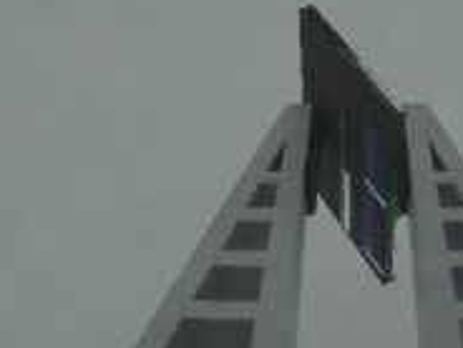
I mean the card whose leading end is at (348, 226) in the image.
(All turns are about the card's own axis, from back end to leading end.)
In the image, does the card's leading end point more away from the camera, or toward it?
away
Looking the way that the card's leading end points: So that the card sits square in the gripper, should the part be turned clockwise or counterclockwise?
clockwise
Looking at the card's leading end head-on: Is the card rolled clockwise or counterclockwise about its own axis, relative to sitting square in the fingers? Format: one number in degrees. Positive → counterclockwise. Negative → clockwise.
-29
